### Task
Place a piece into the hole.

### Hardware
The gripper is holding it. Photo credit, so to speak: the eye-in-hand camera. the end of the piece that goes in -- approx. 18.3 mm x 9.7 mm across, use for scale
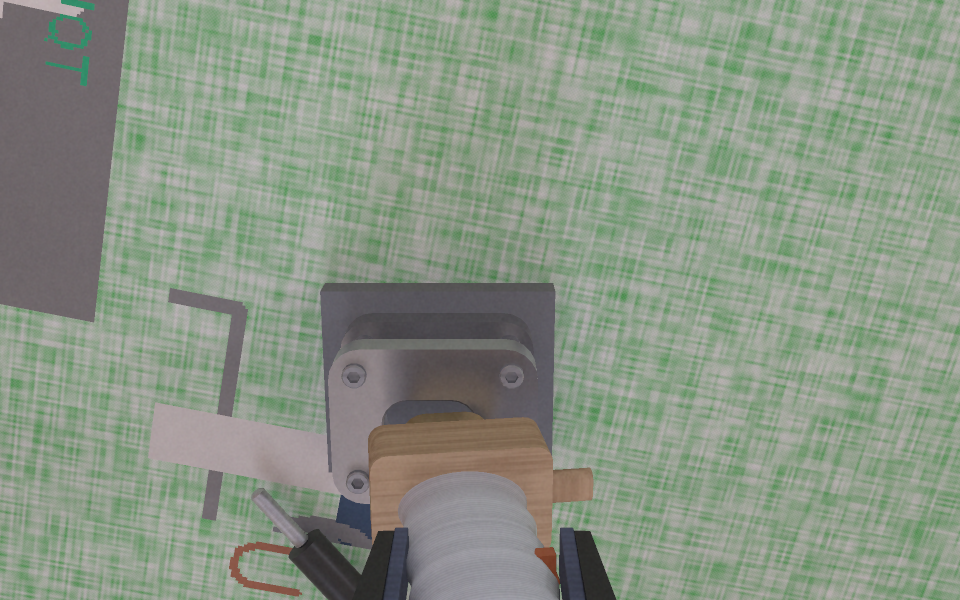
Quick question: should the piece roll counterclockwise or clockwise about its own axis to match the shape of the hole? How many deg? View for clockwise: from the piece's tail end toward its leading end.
0°
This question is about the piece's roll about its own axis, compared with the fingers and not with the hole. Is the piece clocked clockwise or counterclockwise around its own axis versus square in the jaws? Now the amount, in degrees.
0°
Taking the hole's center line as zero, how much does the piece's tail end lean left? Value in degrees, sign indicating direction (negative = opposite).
-8
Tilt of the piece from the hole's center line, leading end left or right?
Left
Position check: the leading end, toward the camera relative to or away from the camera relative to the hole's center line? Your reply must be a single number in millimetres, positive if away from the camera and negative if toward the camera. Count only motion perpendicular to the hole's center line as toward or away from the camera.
0.2
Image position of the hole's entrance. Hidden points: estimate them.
(429, 425)
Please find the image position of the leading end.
(444, 433)
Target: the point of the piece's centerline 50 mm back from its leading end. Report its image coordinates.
(476, 562)
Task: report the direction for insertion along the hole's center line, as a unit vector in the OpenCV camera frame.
[0.00, -0.28, 0.96]
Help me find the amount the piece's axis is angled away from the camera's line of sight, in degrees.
25°
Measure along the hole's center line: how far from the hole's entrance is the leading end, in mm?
2.5 mm
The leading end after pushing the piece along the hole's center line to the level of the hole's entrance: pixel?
(445, 428)
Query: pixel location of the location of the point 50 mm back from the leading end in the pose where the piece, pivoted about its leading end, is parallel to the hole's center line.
(432, 562)
